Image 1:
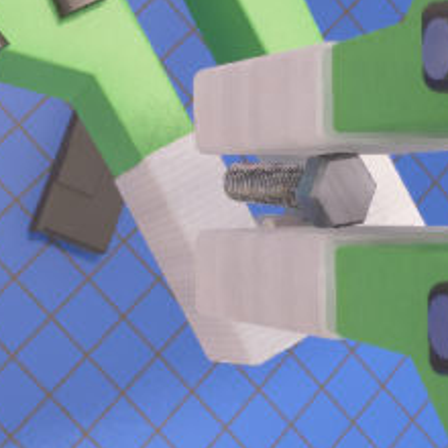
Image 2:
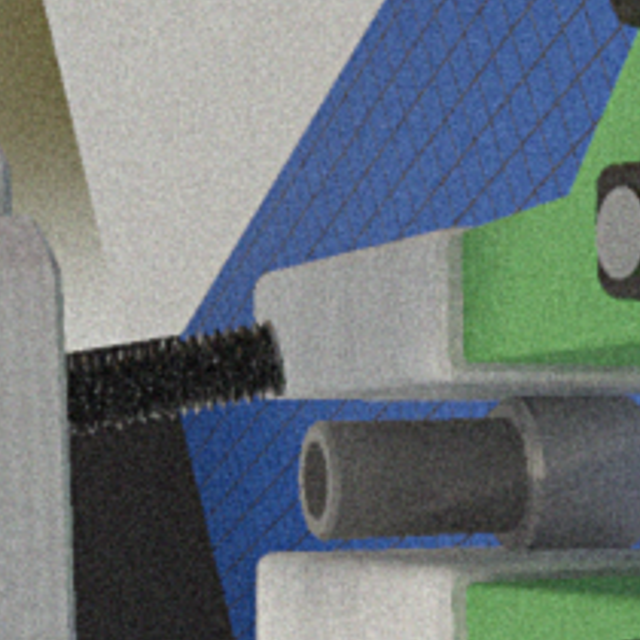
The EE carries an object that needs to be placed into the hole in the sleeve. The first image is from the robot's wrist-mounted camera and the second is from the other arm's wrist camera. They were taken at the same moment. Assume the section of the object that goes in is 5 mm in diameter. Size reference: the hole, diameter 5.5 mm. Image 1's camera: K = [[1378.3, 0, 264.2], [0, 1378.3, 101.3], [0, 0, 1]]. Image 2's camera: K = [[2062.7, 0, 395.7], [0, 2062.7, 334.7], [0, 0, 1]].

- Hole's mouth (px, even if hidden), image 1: x=324, y=259
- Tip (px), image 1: x=239, y=181
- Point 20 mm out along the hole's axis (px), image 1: x=388, y=266
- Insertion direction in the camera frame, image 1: [-0.33, 0.07, 0.94]
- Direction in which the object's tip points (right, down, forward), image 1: [-0.53, 0.00, 0.85]
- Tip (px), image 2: x=277, y=357
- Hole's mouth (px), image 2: x=315, y=480
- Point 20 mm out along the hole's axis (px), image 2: x=25, y=489
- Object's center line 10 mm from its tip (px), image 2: x=115, y=389
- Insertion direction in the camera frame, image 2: [0.94, -0.01, 0.34]
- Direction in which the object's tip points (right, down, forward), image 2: [0.96, -0.19, 0.20]
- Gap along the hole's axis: 7.1 mm
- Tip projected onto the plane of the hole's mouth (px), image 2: x=386, y=356
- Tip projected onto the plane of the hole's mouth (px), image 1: x=221, y=182

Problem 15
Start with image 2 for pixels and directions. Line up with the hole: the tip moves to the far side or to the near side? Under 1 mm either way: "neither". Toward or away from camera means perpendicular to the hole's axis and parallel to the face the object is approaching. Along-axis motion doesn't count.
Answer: Far side

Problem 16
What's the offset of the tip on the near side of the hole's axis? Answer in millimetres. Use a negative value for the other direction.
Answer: +14.9

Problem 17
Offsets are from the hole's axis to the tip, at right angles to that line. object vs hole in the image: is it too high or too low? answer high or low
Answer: high

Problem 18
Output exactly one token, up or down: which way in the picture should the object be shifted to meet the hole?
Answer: down

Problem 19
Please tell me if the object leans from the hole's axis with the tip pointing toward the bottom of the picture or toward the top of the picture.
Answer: Up

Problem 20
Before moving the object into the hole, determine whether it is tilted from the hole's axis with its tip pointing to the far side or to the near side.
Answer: Near side

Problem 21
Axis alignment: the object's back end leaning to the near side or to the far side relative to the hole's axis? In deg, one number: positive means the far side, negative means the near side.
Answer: +9

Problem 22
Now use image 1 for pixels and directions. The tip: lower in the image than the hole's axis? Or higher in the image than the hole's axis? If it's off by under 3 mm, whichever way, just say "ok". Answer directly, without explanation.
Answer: Higher

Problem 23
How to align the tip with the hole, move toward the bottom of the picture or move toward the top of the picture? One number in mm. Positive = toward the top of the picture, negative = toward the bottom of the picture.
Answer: -9.2
